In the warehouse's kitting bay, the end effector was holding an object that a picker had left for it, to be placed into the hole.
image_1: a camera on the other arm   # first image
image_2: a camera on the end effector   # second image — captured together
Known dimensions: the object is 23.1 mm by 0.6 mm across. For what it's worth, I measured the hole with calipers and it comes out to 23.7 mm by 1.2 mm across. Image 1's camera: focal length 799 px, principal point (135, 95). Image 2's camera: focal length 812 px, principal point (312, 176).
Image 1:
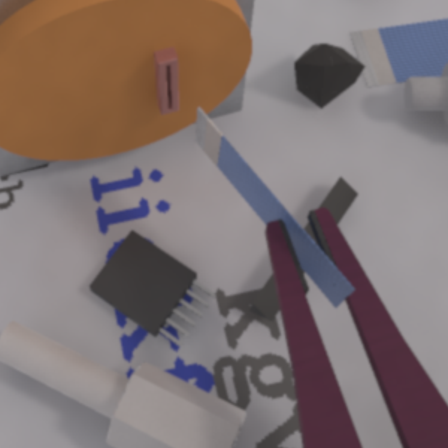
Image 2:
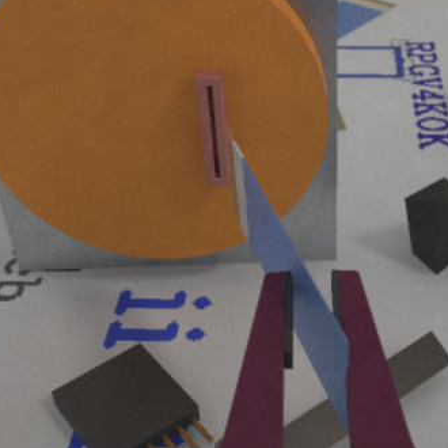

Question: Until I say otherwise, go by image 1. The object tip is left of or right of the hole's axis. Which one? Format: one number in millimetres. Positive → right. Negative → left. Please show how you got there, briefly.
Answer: Tip at (197, 124), hole at (169, 88)
Gap along the axis ≈ 11.5 mm
Pushed straight in, it lands at (184, 90)
Its miss has a component of 13.7 px right
Scale that way ≈ 3.57 px/mm
Offset = 13.7 / 3.57 = 3.8 mm
Answer: +3.8
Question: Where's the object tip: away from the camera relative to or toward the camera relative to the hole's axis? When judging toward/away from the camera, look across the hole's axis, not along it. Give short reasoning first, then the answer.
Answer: Image 1: tip at (197, 124), hole at (169, 88)
Image 2: tip at (231, 174), hole at (213, 134)
Let g be the gap along the axis, d the offset away from image 1's camera, and s the offset to the right in image 1
s ≈ 3.8 mm
In image 1 it looks 11.8 mm out along the axis: 0.87 g + 0.5 d = 11.8
In image 2 it looks 7.9 mm out along the axis: 0.52 g + 0.8 d - 0.29 s = 7.9
Solving: g = 11.3 mm, d = 3.9 mm
Answer: away
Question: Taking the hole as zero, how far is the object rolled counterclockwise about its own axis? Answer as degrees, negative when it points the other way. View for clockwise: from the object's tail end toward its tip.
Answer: +1
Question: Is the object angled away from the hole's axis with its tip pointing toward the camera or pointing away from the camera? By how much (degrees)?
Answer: toward, 8°
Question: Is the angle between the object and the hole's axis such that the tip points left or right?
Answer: left
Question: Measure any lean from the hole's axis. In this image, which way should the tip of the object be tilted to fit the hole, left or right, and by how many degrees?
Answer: Right, 19 degrees
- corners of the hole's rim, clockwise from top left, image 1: (166, 66), (170, 65), (172, 109), (168, 110)
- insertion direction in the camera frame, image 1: [-0.27, -0.82, 0.50]
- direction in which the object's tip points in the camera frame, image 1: [-0.59, -0.72, 0.37]
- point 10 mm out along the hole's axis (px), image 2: (210, 159)
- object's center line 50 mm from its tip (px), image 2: (324, 346)
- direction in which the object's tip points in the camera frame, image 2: [-0.38, -0.58, 0.72]
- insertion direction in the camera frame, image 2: [-0.03, -0.56, 0.83]
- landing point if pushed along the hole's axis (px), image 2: (234, 145)
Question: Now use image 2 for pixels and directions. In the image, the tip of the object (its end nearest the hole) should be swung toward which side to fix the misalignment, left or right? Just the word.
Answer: right
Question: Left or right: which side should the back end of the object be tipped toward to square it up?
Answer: Left
